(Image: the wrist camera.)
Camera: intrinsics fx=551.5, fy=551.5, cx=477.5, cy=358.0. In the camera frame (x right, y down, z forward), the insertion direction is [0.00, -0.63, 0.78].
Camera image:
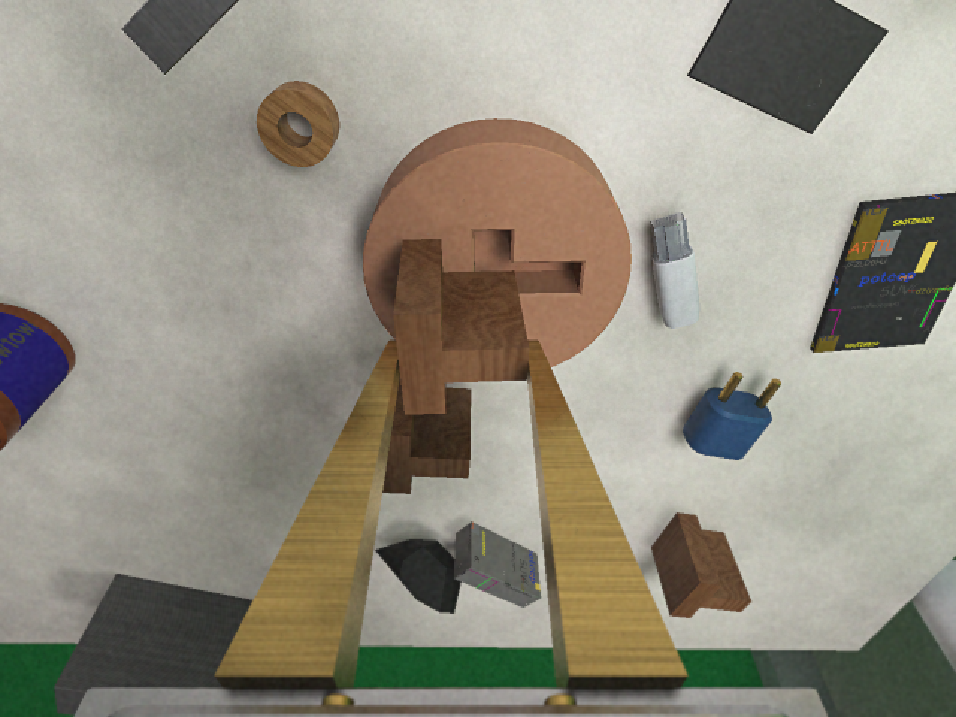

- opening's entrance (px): (527, 279)
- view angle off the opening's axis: 31.3°
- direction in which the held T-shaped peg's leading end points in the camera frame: [-0.05, -0.63, 0.78]
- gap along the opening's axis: 3.0 mm
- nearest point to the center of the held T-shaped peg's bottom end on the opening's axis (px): (527, 284)
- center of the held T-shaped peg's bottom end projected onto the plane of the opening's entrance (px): (460, 282)
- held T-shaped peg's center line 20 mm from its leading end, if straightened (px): (459, 319)

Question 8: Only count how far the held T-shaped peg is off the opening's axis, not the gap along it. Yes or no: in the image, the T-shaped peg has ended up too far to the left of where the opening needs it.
Yes

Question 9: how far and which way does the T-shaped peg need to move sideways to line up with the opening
24.0 mm right

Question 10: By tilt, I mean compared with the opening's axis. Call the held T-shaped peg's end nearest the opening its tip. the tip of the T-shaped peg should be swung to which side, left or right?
right

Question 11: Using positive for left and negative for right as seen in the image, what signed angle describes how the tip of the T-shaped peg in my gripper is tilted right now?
2.7°

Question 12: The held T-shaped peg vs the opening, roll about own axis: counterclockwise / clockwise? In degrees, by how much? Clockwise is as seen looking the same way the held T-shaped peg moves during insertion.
clockwise, 1.2°

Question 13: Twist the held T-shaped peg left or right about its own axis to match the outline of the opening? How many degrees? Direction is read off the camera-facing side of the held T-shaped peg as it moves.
left, 1.2°
